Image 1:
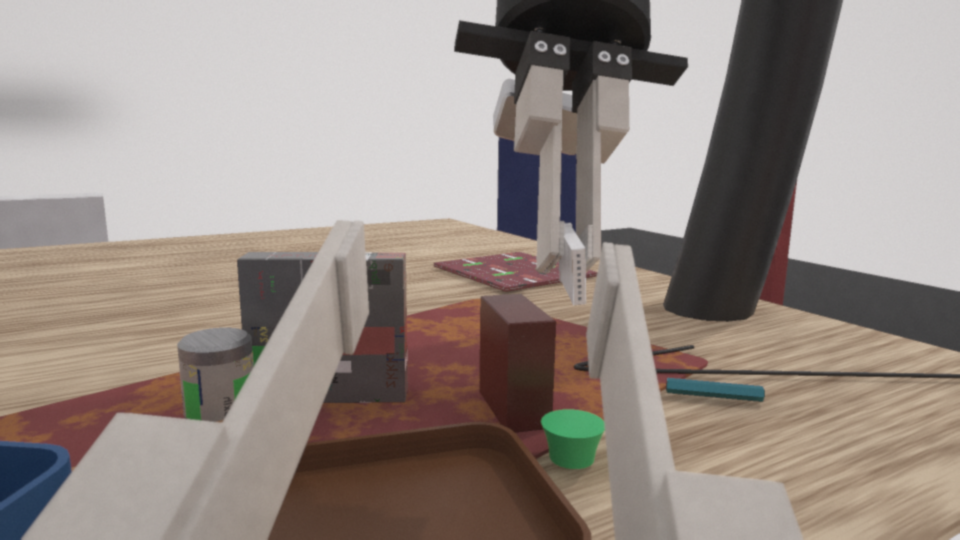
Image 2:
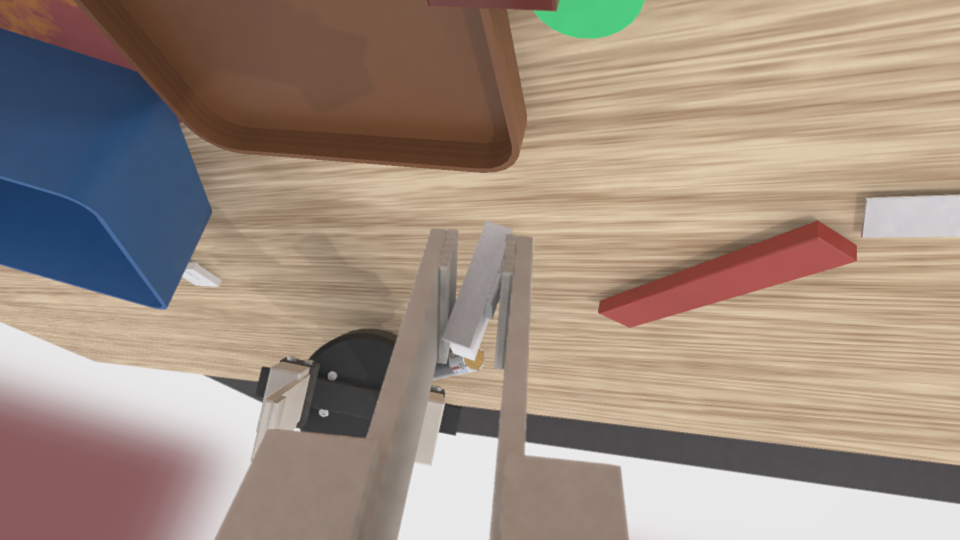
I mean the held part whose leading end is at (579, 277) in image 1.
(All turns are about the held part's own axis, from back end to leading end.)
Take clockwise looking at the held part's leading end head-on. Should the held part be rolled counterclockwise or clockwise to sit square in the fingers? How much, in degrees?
clockwise, 14.0 deg
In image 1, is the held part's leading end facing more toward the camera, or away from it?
toward
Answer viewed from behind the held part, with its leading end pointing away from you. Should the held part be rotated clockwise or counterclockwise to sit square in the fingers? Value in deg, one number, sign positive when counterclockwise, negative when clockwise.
+14.0
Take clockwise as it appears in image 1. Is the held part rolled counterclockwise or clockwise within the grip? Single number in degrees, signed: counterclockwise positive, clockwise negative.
+14.0
